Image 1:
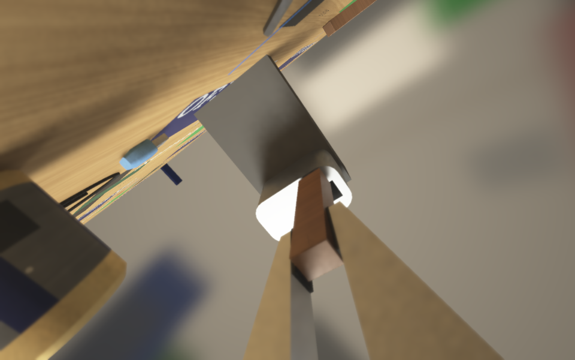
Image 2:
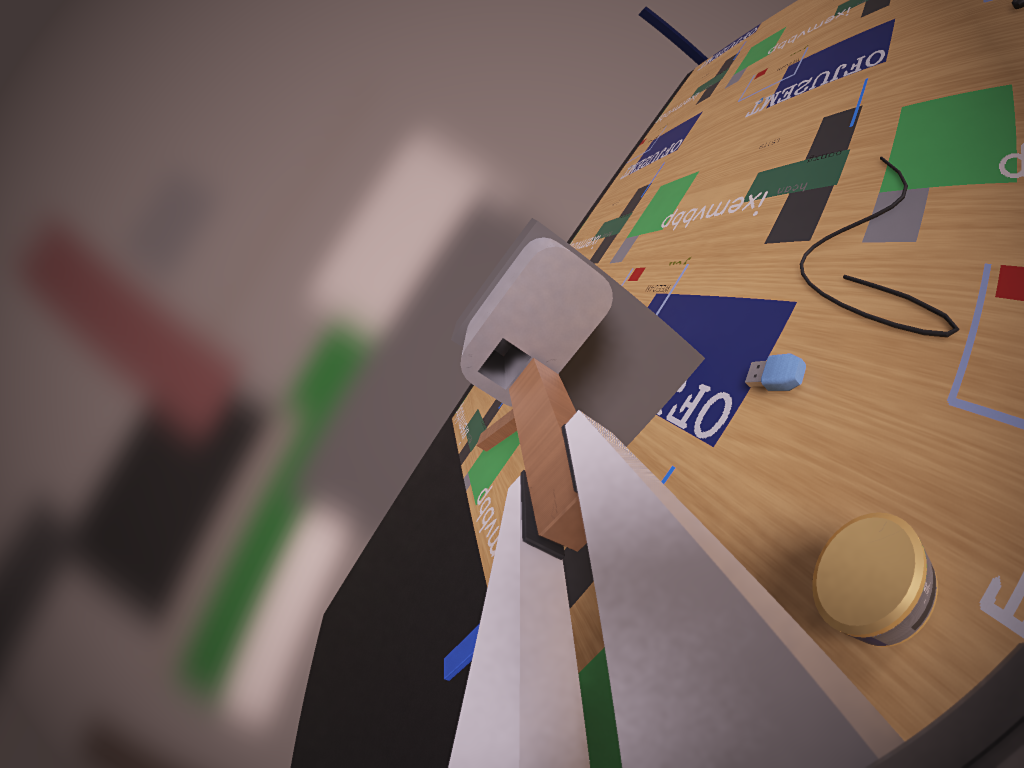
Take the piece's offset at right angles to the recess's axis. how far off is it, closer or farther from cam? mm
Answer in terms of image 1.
closer, 13 mm

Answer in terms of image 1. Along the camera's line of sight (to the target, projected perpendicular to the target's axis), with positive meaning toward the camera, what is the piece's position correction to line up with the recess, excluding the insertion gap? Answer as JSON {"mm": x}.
{"mm": -13}

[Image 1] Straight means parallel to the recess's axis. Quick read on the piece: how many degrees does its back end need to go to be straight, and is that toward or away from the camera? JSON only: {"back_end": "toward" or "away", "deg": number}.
{"back_end": "away", "deg": 2}

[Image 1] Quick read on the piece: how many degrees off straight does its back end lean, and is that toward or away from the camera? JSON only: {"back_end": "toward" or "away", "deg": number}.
{"back_end": "toward", "deg": 2}

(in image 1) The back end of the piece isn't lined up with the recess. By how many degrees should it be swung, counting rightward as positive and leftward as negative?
+2°

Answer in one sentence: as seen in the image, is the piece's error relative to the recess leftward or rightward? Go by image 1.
Its error is leftward.

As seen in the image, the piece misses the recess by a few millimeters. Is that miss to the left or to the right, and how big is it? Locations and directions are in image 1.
To the left, 7 mm

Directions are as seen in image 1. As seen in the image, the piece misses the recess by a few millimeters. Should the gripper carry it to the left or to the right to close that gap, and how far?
To the right, 7 mm
